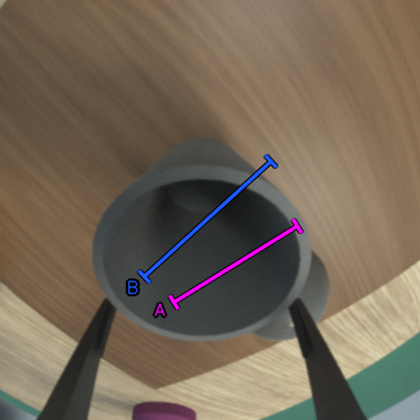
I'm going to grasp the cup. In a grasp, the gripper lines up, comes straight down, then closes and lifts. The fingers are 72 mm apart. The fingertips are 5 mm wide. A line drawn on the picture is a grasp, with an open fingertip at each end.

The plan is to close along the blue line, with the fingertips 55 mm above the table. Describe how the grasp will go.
It's held firmly, and lifts cleanly.
